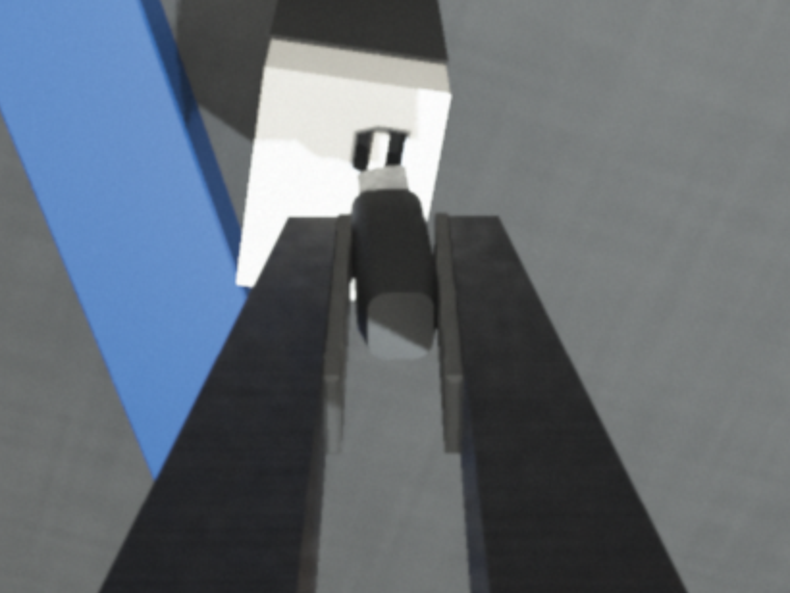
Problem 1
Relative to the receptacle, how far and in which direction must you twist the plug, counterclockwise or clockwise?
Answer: Twist it 9° clockwise.
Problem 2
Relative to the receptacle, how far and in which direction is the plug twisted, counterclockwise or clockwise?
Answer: It's twisted 9° counterclockwise.
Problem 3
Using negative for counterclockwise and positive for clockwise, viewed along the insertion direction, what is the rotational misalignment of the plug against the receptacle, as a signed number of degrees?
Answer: -9°
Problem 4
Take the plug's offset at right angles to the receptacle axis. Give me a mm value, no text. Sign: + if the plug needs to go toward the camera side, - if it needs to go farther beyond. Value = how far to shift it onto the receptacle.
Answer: 1.0
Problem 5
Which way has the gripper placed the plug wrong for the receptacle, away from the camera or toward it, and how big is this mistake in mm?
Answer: Away from the camera, 1.0 mm.
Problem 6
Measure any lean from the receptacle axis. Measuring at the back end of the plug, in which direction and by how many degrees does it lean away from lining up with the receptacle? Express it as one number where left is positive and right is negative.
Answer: -3°
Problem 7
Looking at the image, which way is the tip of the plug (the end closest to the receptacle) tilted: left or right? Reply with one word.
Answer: left
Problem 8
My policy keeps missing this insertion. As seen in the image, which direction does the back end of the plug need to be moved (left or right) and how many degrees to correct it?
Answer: Left, 3 degrees
